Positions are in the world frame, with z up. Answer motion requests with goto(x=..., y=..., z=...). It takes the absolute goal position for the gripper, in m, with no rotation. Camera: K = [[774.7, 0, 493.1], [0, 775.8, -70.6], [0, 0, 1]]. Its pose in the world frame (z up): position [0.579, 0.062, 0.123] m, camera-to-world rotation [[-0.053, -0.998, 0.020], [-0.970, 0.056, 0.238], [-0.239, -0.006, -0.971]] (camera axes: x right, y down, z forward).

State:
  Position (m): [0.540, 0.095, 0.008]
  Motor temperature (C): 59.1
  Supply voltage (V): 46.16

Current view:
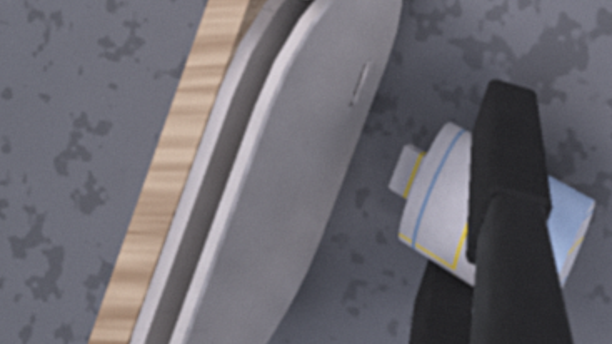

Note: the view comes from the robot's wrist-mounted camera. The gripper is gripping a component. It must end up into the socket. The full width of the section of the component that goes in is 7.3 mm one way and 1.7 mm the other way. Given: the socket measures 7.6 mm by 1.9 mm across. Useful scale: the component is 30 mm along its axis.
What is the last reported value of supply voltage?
46.16 V

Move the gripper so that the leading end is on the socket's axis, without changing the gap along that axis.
goto(x=0.549, y=0.091, z=0.010)
